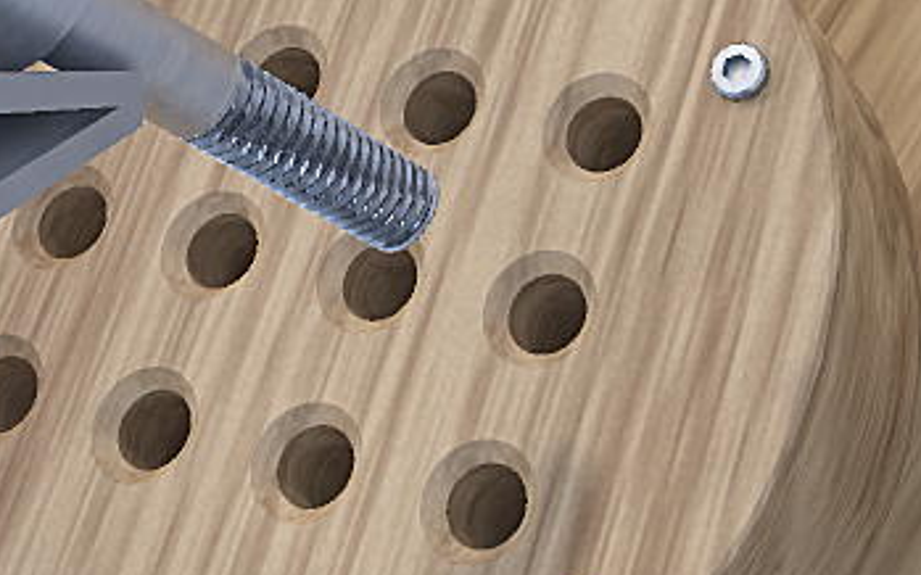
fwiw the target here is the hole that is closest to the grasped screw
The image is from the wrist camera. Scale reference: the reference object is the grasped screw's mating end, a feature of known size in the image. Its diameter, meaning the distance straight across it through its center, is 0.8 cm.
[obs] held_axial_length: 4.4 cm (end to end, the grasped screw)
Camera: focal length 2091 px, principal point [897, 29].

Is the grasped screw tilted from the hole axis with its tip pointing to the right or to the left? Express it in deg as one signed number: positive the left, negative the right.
-19

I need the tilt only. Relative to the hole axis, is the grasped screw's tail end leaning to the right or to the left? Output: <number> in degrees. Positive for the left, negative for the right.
19

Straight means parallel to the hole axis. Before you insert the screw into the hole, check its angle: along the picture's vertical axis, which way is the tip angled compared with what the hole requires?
Down

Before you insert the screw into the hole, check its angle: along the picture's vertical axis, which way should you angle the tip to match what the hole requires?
Up
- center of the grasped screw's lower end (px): [407, 212]
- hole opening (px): [539, 308]
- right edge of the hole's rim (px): [579, 305]
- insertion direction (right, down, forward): [0.25, 0.40, 0.88]
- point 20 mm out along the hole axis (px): [449, 243]
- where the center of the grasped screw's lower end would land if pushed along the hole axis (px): [539, 307]
